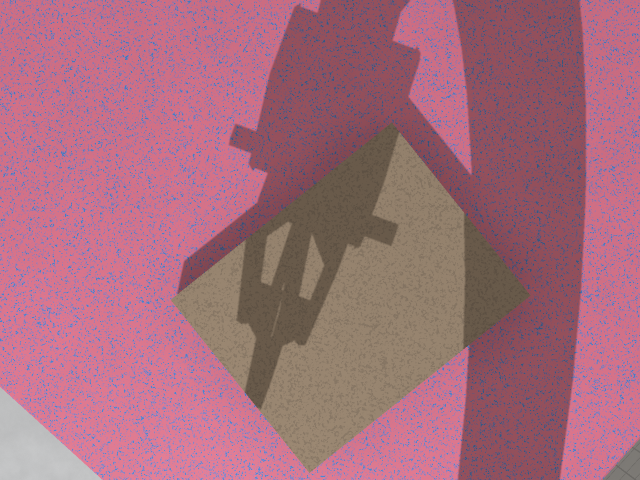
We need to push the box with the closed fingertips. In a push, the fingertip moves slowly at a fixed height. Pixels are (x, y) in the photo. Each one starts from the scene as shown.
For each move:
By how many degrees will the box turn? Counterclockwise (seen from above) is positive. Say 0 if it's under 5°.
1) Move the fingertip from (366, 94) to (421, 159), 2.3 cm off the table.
-14
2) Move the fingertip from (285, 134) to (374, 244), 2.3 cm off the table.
-18
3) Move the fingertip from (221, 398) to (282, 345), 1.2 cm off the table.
0
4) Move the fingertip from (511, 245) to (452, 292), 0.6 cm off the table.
-10
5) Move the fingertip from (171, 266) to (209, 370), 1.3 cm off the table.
23
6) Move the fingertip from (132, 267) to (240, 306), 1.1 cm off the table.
16
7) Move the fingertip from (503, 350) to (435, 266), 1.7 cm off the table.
22
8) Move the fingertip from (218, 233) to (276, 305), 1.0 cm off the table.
19
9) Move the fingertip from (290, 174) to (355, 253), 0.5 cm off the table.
-12
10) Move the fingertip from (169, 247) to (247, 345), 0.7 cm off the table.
23
